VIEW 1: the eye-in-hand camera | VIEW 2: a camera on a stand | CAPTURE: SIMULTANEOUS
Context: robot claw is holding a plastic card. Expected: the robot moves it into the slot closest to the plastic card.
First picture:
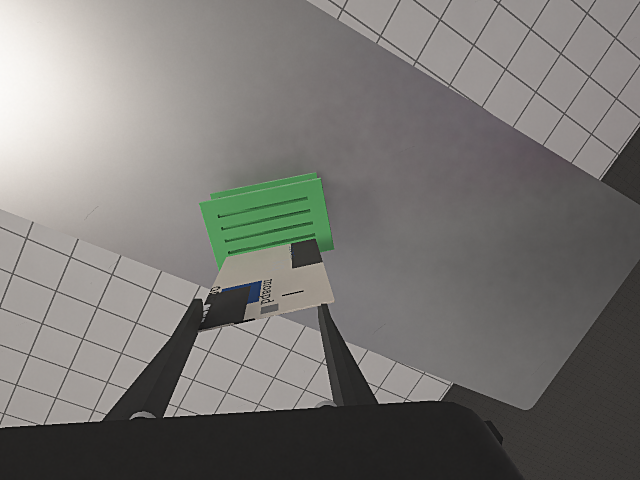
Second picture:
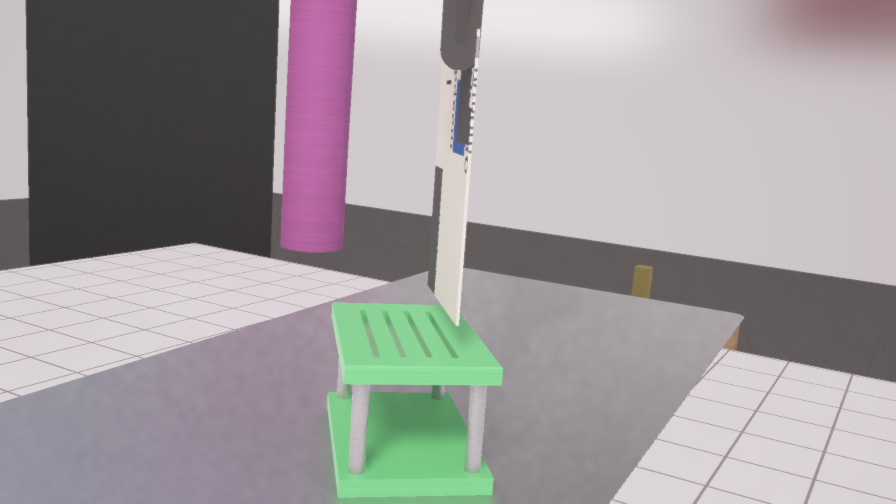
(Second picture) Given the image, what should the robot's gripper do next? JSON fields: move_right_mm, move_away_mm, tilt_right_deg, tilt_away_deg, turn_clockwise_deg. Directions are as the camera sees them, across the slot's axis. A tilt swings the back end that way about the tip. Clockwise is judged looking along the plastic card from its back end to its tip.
{"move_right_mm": 0.2, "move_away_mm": 0.0, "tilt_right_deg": 0, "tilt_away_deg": 0, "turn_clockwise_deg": 0}

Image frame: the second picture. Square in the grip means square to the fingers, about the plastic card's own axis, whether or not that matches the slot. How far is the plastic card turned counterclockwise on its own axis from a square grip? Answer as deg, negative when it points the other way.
12
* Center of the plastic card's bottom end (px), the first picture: [271, 248]
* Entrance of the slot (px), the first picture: [272, 243]
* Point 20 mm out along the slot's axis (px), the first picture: [270, 253]
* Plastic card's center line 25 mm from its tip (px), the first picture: [269, 262]
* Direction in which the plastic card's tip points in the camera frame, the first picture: [-0.12, -0.28, 0.95]
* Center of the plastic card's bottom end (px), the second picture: [441, 303]
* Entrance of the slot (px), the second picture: [440, 332]
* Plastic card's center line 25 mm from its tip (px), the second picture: [446, 228]
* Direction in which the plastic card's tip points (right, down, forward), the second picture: [-0.07, 0.98, 0.18]
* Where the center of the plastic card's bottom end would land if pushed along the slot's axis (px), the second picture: [439, 332]
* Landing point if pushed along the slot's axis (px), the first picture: [271, 243]
